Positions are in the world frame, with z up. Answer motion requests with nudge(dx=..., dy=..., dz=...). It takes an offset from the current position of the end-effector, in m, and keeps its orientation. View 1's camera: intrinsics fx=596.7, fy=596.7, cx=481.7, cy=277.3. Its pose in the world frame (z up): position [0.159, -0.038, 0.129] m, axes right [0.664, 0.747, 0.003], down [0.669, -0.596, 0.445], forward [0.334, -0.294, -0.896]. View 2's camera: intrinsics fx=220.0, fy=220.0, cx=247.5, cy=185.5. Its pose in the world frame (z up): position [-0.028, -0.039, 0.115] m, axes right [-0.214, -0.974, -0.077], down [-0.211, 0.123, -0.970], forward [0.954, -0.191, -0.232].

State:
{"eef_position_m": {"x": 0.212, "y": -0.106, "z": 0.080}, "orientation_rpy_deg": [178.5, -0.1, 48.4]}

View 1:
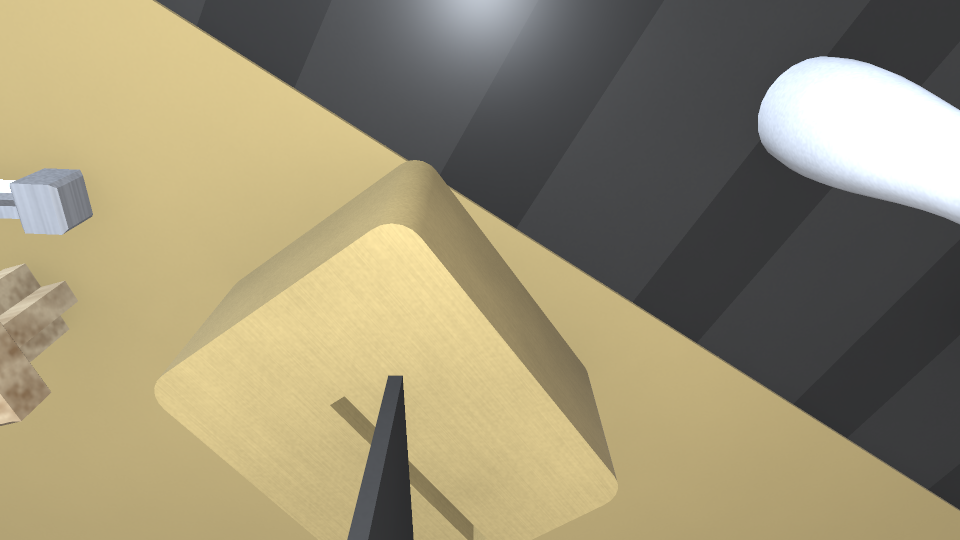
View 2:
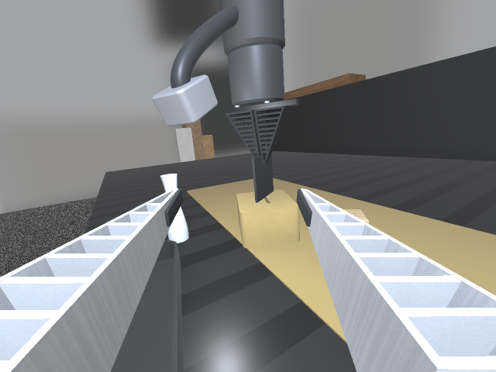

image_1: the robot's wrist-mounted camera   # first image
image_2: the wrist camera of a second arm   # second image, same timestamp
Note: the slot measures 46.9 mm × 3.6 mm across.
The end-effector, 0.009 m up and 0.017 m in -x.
nudge(dx=-0.017, dy=0.000, dz=0.009)

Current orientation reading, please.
[178.5, -0.1, 48.4]
